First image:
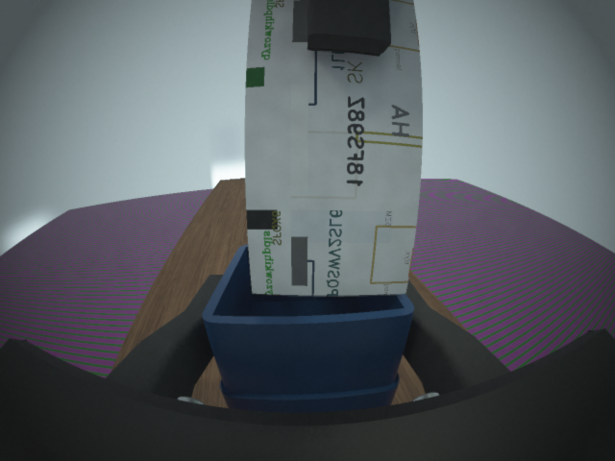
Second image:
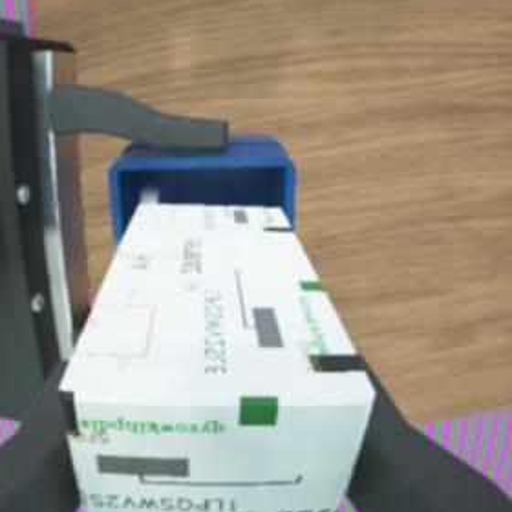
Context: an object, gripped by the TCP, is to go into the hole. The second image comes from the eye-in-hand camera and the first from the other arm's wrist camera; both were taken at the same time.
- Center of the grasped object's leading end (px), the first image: (326, 266)
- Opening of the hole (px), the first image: (305, 271)
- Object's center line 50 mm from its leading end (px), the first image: (330, 100)
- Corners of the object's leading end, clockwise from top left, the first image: (275, 246), (370, 246), (401, 294), (256, 294)
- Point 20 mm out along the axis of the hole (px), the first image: (304, 207)
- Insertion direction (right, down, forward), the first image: [0.02, 0.96, 0.30]
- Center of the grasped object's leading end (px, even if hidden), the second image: (207, 270)
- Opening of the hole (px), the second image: (203, 247)
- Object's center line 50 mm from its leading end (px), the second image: (210, 371)
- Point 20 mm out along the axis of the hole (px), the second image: (201, 274)
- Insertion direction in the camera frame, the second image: [-0.01, -0.38, 0.92]
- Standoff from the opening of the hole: 1 mm
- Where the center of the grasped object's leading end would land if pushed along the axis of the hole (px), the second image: (207, 268)
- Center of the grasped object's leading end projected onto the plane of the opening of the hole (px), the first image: (326, 269)
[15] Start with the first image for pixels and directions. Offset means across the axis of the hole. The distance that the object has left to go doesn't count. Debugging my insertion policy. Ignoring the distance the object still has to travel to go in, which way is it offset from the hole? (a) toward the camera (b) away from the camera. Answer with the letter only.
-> b
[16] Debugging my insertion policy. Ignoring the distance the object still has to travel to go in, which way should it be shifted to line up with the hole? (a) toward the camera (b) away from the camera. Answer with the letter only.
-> a
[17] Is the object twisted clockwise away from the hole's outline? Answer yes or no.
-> Yes
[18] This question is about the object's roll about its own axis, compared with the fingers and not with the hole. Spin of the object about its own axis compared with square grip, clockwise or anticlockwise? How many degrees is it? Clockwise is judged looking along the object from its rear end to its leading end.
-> Clockwise, 3°
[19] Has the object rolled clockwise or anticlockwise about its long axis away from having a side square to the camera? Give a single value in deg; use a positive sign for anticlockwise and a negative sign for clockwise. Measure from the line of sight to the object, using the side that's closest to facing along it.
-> 4
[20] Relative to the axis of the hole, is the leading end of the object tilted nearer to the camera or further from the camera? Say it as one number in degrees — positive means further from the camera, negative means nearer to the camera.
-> -1
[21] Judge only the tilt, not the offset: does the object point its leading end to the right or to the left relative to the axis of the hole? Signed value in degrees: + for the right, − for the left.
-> -1
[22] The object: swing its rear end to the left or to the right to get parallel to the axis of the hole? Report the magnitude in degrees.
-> Left, 1°
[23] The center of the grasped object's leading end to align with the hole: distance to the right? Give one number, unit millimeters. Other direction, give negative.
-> -6
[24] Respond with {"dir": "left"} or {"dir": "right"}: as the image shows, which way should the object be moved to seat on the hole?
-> {"dir": "left"}
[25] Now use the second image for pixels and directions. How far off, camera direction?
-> 6 mm too far from the camera.
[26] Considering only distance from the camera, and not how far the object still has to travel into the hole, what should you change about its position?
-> Move it closer to the camera
